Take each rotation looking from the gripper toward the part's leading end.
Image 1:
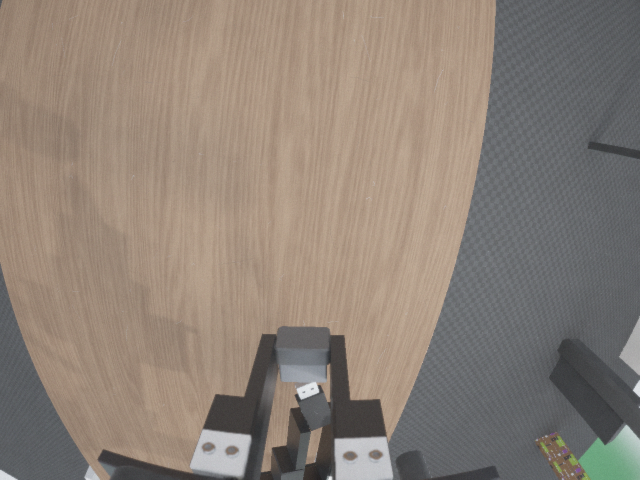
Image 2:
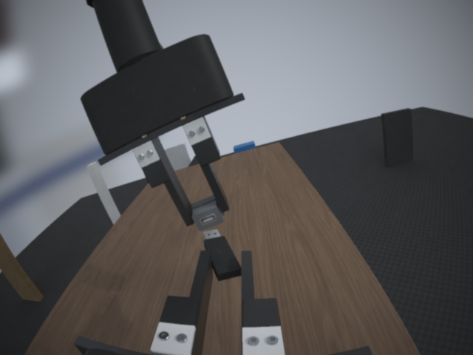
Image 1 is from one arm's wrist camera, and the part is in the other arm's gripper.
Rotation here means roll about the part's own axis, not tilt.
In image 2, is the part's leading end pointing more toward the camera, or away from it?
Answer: Away
